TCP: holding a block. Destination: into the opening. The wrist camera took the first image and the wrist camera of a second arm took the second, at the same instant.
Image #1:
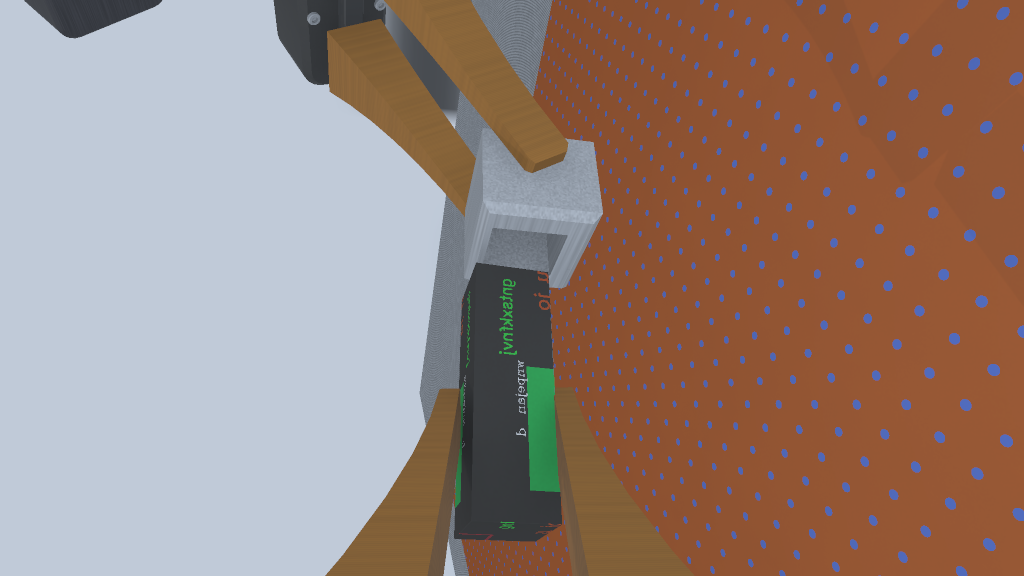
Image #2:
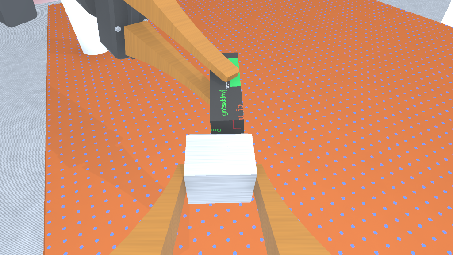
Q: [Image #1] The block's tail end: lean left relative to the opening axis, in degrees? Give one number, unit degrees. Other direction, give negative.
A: 1
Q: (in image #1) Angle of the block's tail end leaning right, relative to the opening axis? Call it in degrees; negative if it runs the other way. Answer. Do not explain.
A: -1
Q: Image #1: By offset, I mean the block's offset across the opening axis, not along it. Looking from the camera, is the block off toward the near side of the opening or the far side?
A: Far side
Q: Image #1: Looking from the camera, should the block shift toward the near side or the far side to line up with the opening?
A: Near side
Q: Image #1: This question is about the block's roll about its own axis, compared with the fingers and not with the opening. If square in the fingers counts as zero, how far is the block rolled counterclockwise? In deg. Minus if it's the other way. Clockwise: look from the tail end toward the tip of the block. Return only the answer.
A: -15
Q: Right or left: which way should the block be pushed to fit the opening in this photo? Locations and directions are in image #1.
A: It should be pushed to the right.
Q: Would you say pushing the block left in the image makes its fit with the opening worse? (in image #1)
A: Yes
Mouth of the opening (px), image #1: (522, 253)
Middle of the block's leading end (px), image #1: (503, 286)
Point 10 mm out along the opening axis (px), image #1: (523, 282)
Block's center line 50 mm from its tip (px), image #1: (505, 456)
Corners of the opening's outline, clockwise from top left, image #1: (492, 227), (568, 235), (549, 276), (480, 270)
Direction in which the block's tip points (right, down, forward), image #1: [-0.01, -0.85, 0.53]
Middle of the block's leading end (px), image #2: (227, 131)
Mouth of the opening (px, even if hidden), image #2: (219, 146)
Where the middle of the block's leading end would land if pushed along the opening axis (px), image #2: (228, 141)
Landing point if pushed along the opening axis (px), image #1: (503, 262)
